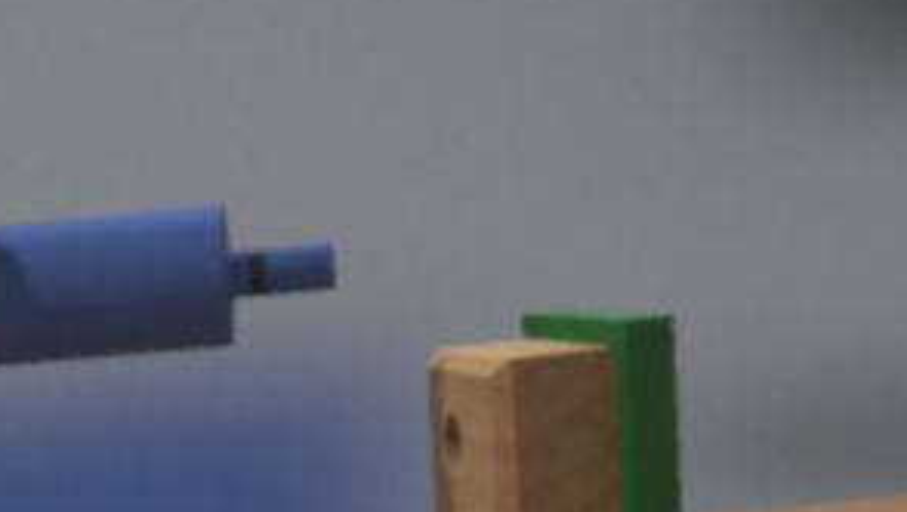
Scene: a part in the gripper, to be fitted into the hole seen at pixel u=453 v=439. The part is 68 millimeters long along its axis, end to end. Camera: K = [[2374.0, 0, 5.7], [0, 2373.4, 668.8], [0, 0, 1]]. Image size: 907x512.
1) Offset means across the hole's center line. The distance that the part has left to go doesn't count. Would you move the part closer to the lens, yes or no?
Yes
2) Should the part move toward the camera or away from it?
toward
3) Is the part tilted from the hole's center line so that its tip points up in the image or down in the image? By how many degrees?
0.9° down
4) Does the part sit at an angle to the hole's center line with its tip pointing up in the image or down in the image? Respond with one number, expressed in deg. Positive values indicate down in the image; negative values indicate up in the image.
0.9
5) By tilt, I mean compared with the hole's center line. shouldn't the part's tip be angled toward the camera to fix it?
no
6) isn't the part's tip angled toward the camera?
yes
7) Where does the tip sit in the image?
[334, 265]
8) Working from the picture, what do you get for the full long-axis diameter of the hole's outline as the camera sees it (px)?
54
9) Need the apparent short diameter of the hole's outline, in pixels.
16
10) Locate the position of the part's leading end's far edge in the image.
[335, 266]
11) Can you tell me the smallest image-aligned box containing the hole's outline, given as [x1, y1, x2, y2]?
[444, 412, 461, 465]
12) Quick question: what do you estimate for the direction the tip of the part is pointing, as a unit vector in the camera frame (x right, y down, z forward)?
[0.99, -0.06, -0.16]
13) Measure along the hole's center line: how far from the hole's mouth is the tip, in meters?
0.0085 m
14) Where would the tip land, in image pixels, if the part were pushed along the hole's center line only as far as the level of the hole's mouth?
[430, 256]
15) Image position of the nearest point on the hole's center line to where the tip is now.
[357, 449]
